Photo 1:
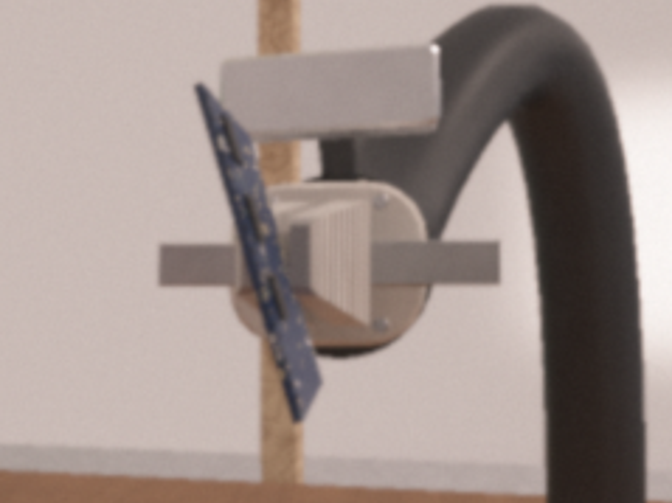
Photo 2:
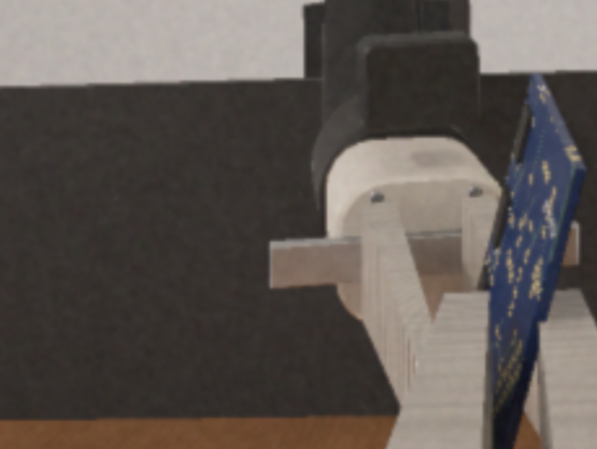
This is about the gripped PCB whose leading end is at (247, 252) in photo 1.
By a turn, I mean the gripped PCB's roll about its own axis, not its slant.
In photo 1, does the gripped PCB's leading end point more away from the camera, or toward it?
toward
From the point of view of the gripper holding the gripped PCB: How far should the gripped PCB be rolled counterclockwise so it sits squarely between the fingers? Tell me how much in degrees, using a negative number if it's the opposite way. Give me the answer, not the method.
16
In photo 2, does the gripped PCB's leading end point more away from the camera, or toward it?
away
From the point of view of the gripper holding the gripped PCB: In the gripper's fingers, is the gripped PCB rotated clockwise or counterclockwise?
clockwise
